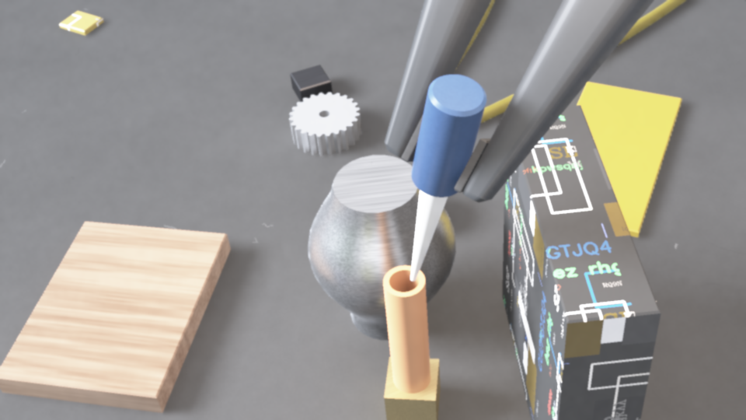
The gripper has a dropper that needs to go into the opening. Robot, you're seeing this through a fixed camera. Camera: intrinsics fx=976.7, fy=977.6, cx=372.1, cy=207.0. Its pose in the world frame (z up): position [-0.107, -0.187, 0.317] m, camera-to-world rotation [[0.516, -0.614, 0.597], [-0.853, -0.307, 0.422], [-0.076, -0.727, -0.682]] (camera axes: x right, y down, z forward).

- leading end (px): (413, 278)
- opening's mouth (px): (404, 280)
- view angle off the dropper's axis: 36°
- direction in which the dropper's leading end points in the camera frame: [-0.10, 0.63, 0.77]
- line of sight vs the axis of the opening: 43°
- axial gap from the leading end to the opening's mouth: 3.1 mm
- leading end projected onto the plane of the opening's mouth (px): (413, 285)
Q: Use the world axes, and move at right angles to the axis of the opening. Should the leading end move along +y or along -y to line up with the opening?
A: +y
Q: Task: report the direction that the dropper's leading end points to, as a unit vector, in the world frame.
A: [0.02, 0.22, -0.97]
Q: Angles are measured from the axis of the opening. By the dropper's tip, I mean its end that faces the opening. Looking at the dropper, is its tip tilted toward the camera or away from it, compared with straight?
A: away
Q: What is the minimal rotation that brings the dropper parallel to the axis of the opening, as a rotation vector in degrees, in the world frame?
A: [-13, 1, 0]
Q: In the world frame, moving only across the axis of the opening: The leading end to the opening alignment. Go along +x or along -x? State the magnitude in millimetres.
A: 0.2 mm +x
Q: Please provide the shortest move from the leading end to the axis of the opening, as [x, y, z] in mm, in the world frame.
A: [0.2, 3.8, 0.0]
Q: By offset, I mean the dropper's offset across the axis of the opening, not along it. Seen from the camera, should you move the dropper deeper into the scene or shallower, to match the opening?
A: Deeper
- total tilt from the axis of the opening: 13°
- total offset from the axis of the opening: 3.8 mm
